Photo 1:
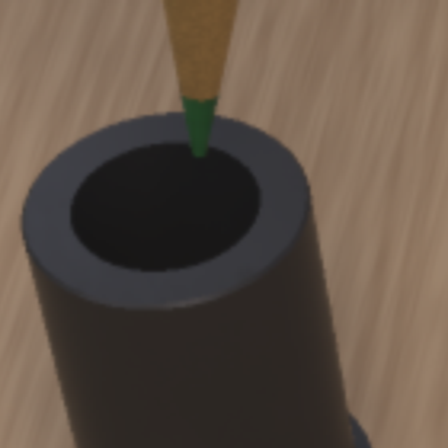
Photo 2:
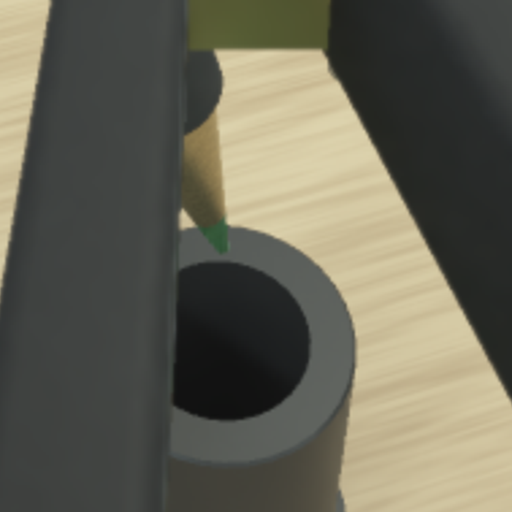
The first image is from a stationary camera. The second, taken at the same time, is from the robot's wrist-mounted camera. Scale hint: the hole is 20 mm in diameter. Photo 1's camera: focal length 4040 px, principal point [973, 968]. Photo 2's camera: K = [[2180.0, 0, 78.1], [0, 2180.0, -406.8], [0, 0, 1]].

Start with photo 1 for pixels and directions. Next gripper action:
Swing the held marker's top 10 deg to the left and 11 deg nearer to the camera, pivoting on its lower end. Shift the held marker 4.5 mm to the left and 3.4 mm further from the camera. Then push it straight in.
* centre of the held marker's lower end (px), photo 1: [199, 153]
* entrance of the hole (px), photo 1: [165, 206]
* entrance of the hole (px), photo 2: [222, 338]
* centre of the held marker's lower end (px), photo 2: [222, 248]
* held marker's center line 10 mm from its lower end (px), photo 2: [201, 196]
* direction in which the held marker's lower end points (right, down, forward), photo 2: [0.27, 0.75, 0.60]
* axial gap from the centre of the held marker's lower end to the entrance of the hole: 9.2 mm
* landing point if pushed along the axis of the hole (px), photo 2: [219, 294]
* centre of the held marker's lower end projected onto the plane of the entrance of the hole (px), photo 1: [212, 220]
